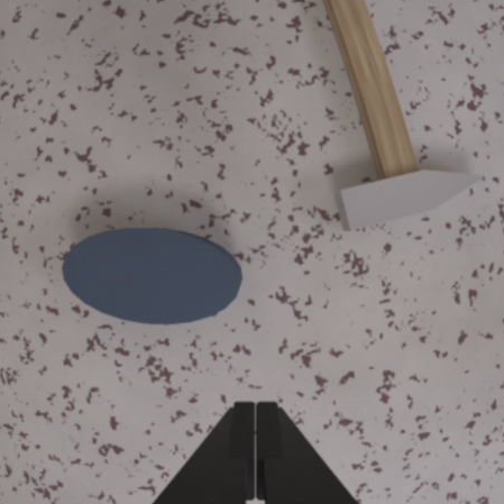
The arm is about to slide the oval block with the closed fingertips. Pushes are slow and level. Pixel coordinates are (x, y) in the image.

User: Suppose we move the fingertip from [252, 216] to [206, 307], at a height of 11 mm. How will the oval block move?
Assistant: It slides, and turns clockwise by about 40° (seen from above).
